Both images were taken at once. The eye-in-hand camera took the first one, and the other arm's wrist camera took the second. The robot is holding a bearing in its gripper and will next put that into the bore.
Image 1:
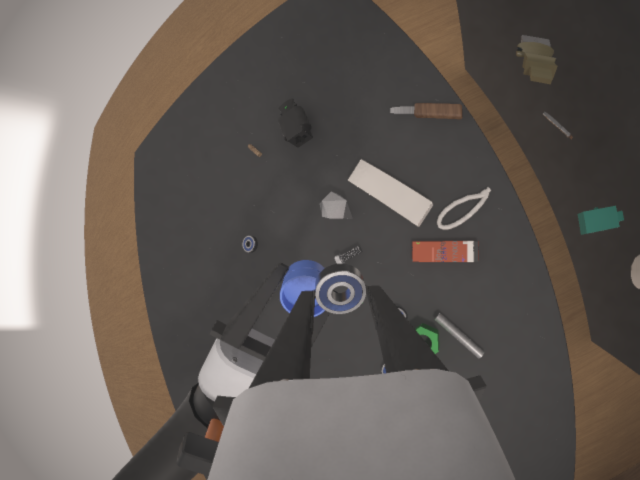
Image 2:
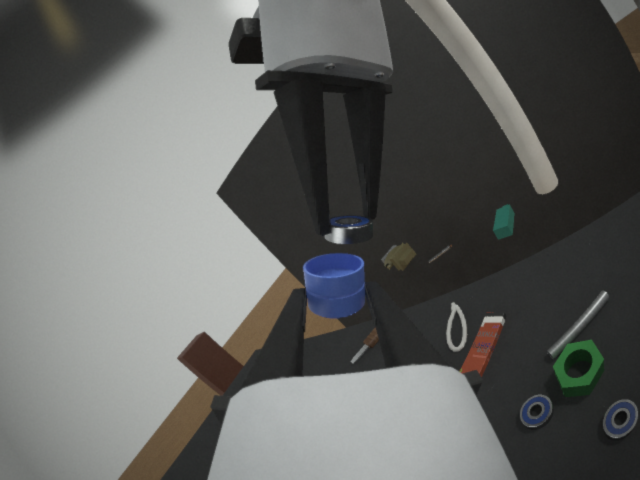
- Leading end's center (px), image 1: (339, 285)
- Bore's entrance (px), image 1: (304, 297)
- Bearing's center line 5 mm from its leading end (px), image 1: (340, 290)
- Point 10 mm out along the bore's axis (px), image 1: (304, 306)
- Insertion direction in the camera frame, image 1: [0.01, -0.32, 0.95]
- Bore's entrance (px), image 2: (333, 264)
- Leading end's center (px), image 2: (348, 235)
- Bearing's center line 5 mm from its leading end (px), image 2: (348, 227)
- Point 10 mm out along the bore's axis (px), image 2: (331, 245)
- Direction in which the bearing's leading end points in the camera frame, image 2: [0.06, 0.95, 0.30]
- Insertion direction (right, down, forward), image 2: [0.10, 0.95, 0.28]
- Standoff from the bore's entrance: 7.5 mm
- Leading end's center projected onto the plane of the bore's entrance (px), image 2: (349, 247)
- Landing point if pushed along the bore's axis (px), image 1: (338, 279)

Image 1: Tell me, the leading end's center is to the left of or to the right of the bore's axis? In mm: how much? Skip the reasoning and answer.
Right, 20.6 mm

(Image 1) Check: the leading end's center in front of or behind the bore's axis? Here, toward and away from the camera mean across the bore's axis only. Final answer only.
In front

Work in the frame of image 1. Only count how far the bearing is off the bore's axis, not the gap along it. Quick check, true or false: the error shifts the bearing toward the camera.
True
